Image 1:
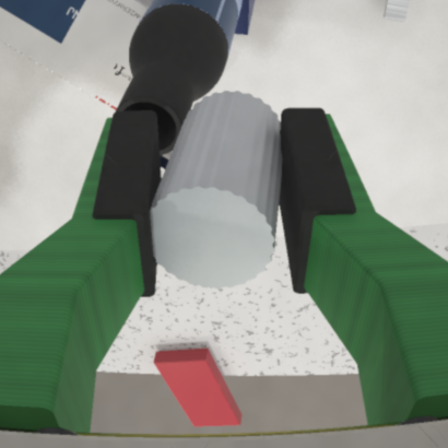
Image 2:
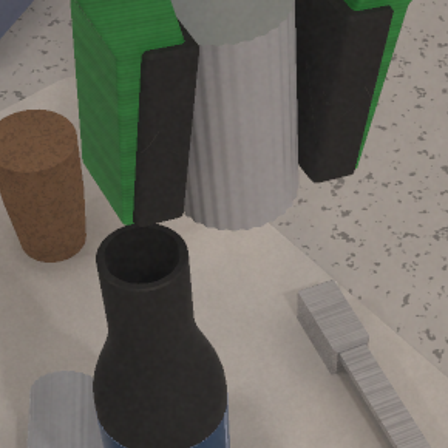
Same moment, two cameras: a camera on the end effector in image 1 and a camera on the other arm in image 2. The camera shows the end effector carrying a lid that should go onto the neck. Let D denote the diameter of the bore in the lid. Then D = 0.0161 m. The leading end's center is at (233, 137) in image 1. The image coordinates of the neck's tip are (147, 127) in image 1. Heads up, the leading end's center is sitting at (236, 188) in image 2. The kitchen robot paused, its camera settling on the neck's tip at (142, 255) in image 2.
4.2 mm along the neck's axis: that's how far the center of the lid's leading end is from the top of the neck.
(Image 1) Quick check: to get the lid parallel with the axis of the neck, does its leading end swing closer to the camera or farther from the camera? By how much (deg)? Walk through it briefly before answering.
If it were straight, the lid would be seen about 34° from end-on
It's seen about 31° from end-on
Its tail end leans 34 - 31 = 3° closer to the camera, so its leading end points farther from the camera
Answer: 3° closer

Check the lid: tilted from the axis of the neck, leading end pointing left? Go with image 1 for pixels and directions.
no

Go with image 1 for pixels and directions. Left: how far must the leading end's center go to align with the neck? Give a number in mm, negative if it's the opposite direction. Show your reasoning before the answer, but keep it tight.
Leading end at (233, 137), neck at (147, 127)
Gap along the axis ≈ 4.2 mm
Pushed straight on, it lands at (235, 125)
Its miss has a component of 83.8 px right
Scale that way ≈ 5.0 px/mm
Offset = 83.8 / 5.0 = 16.8 mm
Answer: 16.8

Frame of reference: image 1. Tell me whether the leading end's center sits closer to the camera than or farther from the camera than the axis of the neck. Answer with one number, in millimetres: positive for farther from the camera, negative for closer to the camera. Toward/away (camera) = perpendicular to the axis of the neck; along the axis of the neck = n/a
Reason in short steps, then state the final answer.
Image 1: leading end at (233, 137), neck at (147, 127)
Image 2: leading end at (236, 188), neck at (142, 255)
Let g be the gap along the axis, d the offset away from image 1's camera, and s the offset to the right in image 1
s ≈ 16.8 mm
In image 1 it looks -4.6 mm out along the axis: 0.58 g + 0.81 d - 0.09 s = -4.6
In image 2 it looks 8.5 mm out along the axis: 0.7 g - 0.71 d + 0.04 s = 8.5
Solving: g = 4.2 mm, d = -6.8 mm
Answer: -6.8
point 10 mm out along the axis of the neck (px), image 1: (135, 155)
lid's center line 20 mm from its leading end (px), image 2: (227, 76)
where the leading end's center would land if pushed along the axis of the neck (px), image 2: (237, 208)
